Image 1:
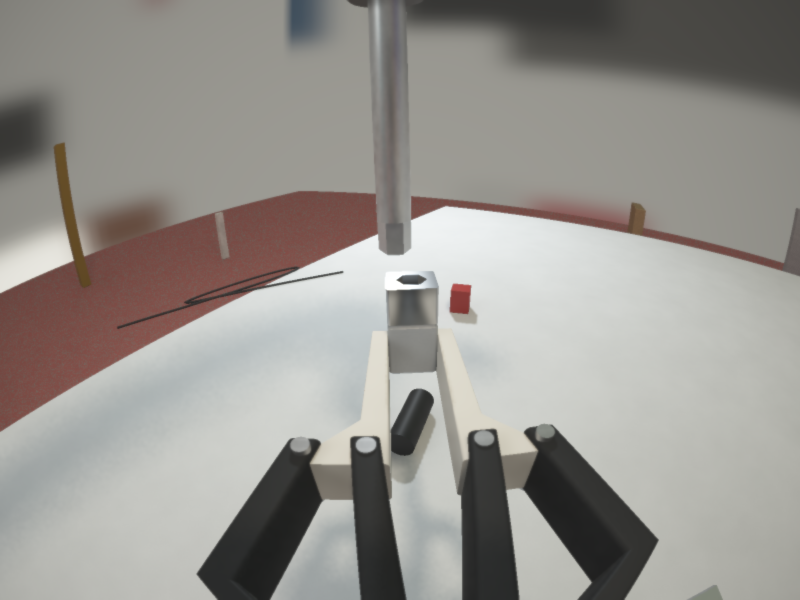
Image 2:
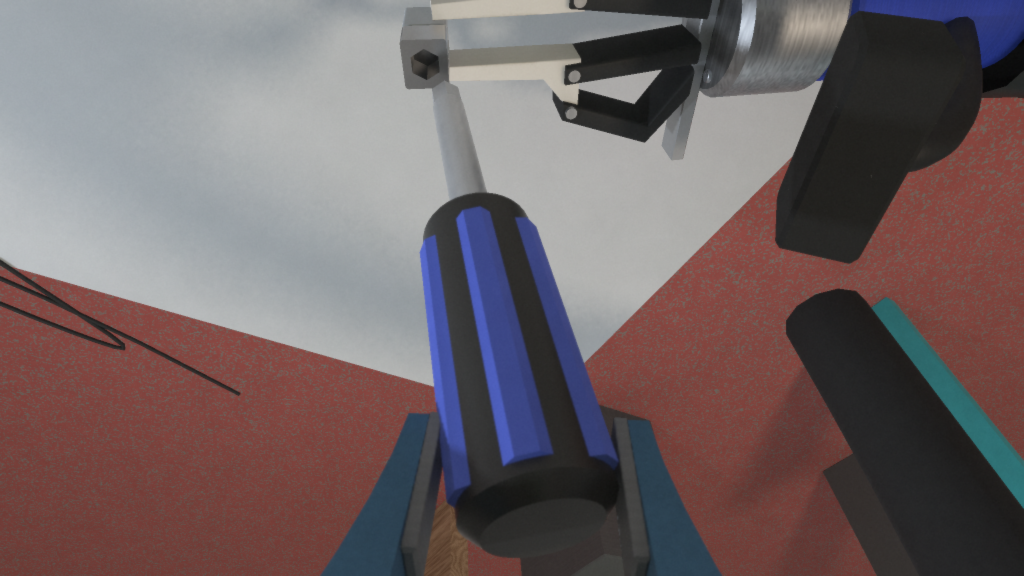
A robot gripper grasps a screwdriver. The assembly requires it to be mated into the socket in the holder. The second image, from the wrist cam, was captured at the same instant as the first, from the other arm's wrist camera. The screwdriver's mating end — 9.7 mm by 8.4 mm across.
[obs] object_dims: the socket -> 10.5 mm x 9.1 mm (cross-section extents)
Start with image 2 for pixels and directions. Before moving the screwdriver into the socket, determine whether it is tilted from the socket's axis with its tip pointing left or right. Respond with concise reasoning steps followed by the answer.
Tip at (445, 94)
50 mm back along its center line: (464, 180)
If it were straight, that would be at (444, 180)
The difference has a component of 20.0 px right
At about 3.87 px/mm, that's 20.0 / 3.87 = 5.2 mm
Its rear end leans asin(5.2 / 50) = 6° that way, so its tip points left
Answer: left

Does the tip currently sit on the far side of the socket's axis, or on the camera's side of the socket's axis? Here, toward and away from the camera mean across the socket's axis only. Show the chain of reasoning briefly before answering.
Image 2: tip at (445, 94), socket at (425, 64)
Image 1: tip at (395, 250), socket at (411, 279)
Let g be the gap along the axis, d the offset away from image 2's camera, and s the offset to the right in image 2
s ≈ 6.8 mm
In image 2 it looks 8.0 mm out along the axis: 0.38 g + 0.92 d - 0.04 s = 8.0
In image 1 it looks 8.6 mm out along the axis: 0.93 g + 0.03 d - 0.37 s = 8.6
Solving: g = 11.8 mm, d = 4.1 mm
Answer: far side

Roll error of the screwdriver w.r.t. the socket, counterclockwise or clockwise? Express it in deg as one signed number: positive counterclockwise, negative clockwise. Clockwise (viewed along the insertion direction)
0
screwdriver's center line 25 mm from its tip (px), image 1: (392, 166)
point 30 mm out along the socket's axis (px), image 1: (409, 186)
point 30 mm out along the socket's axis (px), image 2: (422, 106)
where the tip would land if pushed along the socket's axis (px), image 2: (445, 78)
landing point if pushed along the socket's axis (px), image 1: (396, 287)
